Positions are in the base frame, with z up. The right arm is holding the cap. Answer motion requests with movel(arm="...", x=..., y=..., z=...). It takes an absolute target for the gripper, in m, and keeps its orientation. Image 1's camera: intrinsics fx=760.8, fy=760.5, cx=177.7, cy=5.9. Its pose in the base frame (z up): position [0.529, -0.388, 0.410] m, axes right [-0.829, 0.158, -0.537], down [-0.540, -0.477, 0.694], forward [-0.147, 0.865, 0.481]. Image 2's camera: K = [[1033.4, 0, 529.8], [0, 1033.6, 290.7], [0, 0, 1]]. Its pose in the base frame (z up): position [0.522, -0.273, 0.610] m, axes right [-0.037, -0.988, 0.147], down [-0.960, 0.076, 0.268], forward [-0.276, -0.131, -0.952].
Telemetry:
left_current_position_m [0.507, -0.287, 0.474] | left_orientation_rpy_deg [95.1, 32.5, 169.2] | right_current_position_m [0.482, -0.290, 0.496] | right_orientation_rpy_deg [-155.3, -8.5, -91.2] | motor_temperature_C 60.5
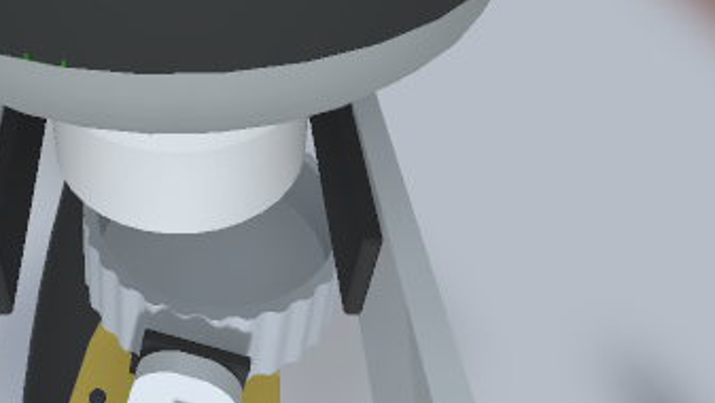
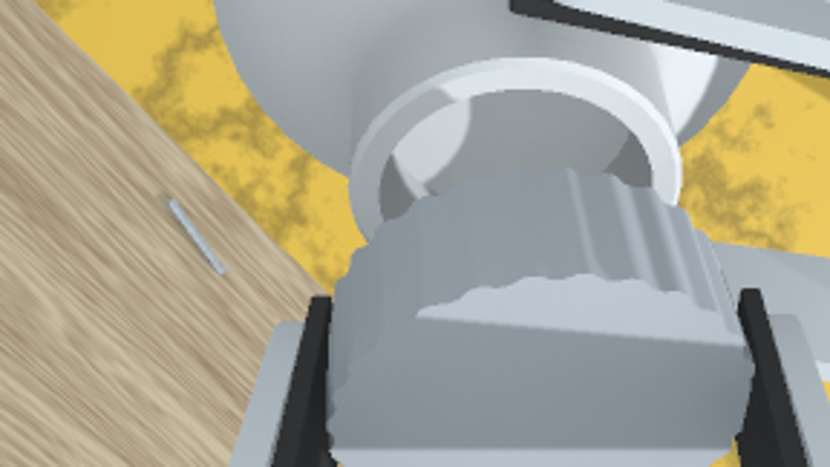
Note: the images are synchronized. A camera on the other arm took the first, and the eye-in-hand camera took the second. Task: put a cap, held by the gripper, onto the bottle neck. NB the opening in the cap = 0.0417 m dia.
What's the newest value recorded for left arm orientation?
[95.1, 32.5, 169.2]

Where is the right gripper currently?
[0.482, -0.290, 0.496]

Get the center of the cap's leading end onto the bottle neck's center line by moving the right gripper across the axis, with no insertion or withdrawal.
movel(arm="right", x=0.487, y=-0.289, z=0.499)
